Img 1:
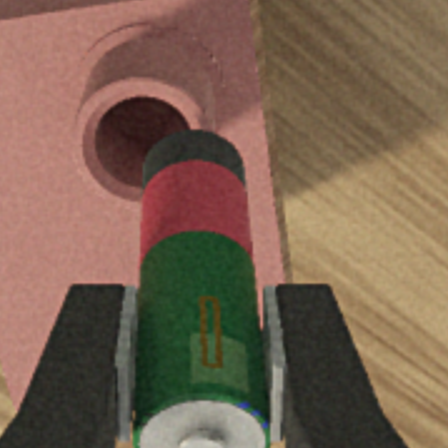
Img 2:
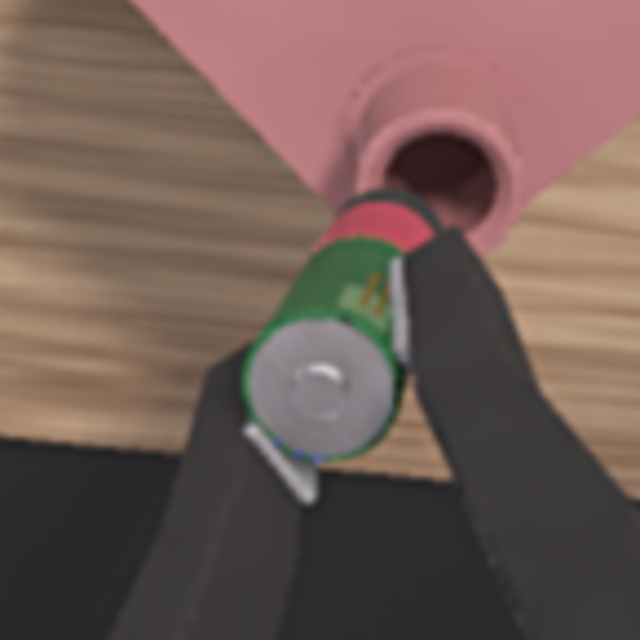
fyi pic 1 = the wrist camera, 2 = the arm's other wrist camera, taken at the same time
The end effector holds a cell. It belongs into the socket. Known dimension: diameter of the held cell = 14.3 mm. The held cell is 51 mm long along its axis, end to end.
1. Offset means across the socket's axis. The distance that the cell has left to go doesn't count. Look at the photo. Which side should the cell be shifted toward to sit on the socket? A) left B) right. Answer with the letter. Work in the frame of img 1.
A

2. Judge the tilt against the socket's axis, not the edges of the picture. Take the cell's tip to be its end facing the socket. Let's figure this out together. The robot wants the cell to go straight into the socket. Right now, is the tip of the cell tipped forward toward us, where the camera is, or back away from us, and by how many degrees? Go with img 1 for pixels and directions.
Forward toward us, 11 degrees.

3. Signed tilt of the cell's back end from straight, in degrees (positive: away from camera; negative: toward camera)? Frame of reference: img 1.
+11°

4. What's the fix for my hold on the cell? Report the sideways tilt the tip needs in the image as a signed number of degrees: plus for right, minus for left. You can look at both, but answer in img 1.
2°

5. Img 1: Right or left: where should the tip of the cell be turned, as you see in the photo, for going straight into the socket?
right
